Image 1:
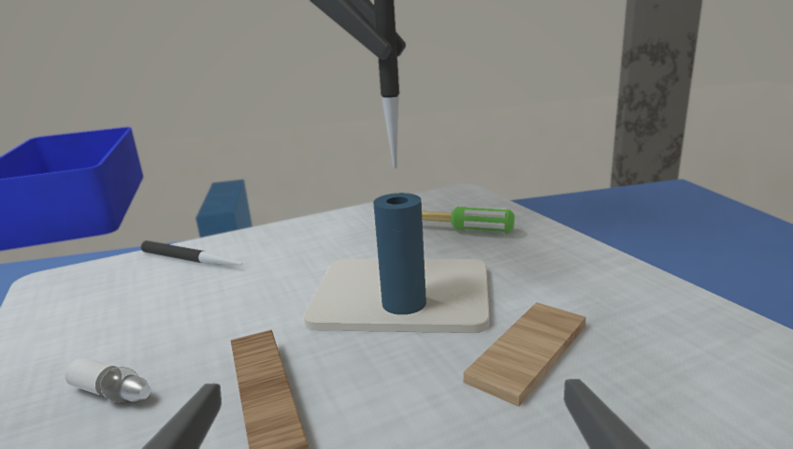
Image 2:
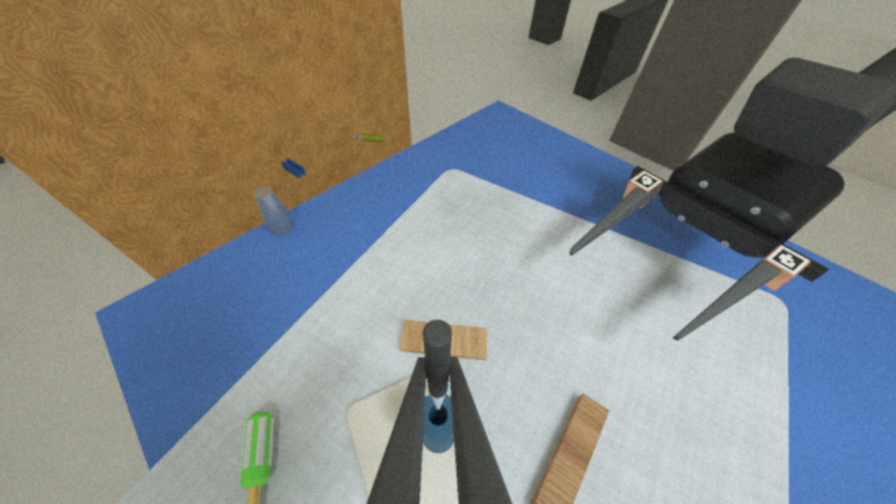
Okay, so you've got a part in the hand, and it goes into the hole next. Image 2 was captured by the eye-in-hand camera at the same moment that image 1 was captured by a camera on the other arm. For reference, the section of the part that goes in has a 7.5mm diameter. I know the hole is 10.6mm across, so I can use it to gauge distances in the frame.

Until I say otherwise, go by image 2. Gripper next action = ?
It's lined up and straight, so guide it straight in.
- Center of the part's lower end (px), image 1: [395, 167]
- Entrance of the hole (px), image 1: [397, 200]
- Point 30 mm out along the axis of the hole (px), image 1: [393, 138]
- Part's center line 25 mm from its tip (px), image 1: [391, 114]
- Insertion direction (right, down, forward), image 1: [0.06, 0.93, 0.37]
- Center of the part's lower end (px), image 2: [438, 407]
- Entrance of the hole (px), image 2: [438, 415]
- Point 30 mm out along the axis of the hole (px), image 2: [438, 400]
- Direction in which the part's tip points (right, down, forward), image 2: [0.00, 0.60, 0.80]
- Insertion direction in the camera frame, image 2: [0.00, 0.60, 0.80]
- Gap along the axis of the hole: 16.1 mm
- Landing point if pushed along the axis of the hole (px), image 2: [438, 415]
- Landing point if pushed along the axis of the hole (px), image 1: [397, 200]
